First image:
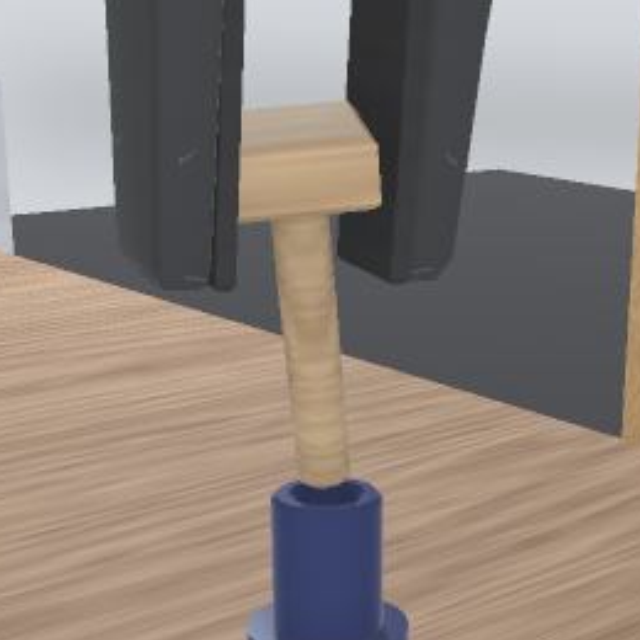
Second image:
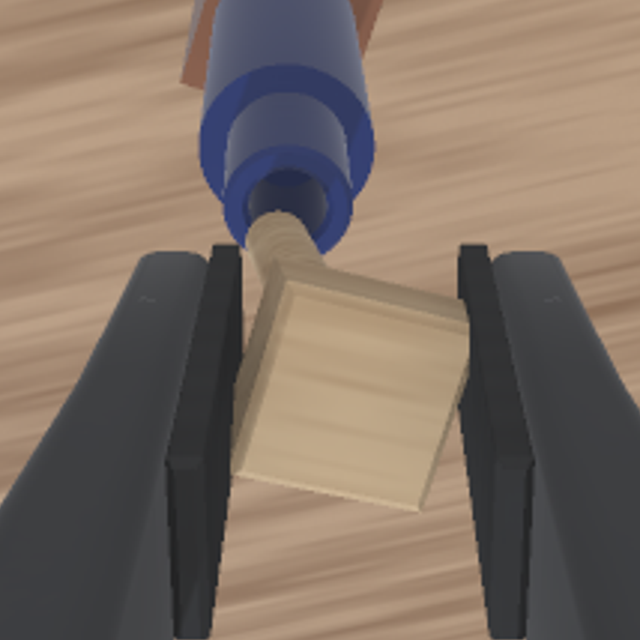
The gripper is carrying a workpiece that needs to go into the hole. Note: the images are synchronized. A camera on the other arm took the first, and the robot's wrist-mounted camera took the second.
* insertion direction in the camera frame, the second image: [-0.04, -0.40, 0.91]
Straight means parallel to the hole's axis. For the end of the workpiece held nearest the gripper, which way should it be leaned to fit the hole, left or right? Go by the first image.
right
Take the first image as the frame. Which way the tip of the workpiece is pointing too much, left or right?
It points too much to the right.
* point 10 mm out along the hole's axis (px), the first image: [325, 362]
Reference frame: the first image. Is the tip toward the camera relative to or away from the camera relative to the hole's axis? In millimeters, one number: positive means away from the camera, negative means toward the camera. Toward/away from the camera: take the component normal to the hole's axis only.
2.1
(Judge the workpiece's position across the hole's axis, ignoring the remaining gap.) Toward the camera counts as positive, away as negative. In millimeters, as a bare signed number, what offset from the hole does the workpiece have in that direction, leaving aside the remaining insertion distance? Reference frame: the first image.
-2.1
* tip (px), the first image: [324, 477]
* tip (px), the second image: [276, 240]
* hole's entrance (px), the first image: [326, 492]
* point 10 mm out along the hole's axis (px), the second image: [289, 276]
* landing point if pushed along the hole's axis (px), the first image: [324, 483]
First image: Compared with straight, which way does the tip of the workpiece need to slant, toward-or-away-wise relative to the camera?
Toward the camera
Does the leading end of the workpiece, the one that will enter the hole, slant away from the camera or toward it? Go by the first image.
away
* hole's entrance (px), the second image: [288, 208]
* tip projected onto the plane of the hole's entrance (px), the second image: [276, 237]
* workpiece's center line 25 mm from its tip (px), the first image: [293, 155]
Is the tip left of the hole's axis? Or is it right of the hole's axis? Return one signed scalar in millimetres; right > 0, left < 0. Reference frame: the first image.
-0.2
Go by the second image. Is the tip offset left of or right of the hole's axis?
left
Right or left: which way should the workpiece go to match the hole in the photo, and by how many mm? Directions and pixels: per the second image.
Right, 0.8 mm
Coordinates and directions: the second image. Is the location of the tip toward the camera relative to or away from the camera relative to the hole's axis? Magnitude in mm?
away, 2.0 mm
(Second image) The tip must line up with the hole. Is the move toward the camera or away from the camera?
toward
